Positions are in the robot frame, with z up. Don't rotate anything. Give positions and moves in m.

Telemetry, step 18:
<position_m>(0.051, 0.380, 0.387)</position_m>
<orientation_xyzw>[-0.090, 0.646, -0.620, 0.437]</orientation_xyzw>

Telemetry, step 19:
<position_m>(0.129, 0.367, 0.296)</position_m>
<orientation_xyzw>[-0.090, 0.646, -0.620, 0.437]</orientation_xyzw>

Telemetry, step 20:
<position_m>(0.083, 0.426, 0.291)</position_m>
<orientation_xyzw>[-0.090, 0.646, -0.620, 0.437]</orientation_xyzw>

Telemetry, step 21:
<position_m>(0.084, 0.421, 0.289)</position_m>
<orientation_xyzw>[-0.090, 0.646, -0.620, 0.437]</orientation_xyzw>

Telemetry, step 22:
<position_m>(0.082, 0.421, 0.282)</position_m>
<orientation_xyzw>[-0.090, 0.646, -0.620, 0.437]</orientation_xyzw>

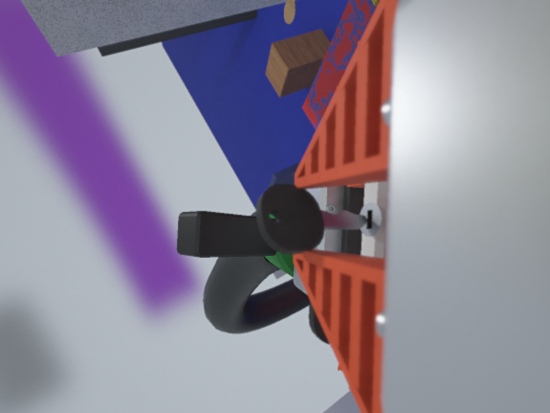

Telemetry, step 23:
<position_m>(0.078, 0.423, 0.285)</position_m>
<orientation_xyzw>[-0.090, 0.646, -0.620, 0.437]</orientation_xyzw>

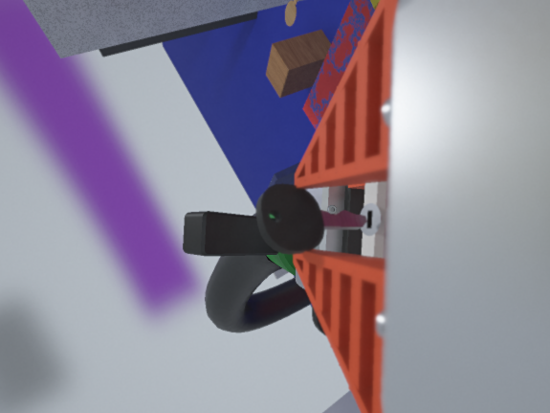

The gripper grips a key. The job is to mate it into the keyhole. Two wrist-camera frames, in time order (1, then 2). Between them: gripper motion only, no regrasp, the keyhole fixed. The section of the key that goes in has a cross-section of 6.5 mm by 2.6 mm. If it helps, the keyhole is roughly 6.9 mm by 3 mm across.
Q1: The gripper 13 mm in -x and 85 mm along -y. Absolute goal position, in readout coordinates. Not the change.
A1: (0.065, 0.338, 0.285)

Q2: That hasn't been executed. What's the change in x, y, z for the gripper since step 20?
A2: (-0.005, -0.003, -0.006)
